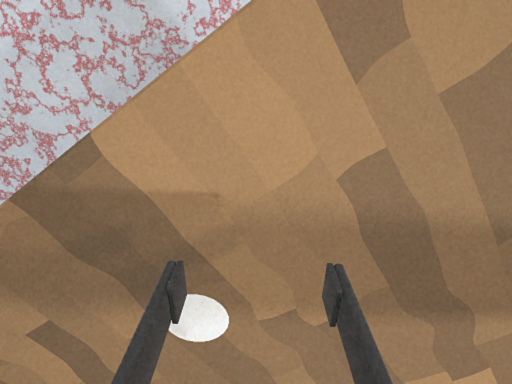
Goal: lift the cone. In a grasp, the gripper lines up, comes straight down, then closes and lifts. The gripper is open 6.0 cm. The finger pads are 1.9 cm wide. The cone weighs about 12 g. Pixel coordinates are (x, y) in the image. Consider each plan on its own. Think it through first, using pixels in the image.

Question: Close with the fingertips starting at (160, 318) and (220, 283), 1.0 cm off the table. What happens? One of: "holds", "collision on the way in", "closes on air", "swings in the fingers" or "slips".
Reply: Way in: clear.
Between the pads: nothing. They close 0.1 cm short of it.
Answer: closes on air

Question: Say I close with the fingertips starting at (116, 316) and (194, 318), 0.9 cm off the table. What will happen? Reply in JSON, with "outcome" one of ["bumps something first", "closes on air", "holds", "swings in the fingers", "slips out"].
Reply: Way in: a finger hits the cone at (195, 332).
Answer: {"outcome": "bumps something first"}
